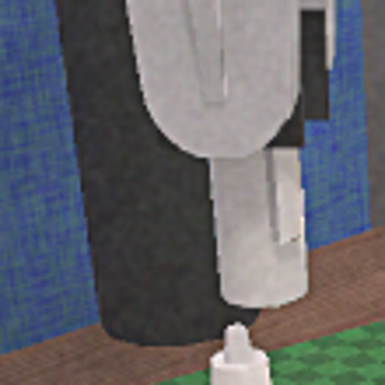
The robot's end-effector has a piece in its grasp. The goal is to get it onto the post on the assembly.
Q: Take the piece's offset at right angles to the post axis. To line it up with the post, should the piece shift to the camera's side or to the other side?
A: the camera's side
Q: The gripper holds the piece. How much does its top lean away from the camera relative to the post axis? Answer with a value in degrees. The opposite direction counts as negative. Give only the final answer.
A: 0
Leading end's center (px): (264, 292)
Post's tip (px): (236, 327)
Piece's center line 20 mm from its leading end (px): (255, 167)
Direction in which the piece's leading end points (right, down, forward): [0.07, 0.86, 0.51]
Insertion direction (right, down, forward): [0.07, 0.86, 0.51]
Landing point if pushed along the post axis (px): (266, 316)
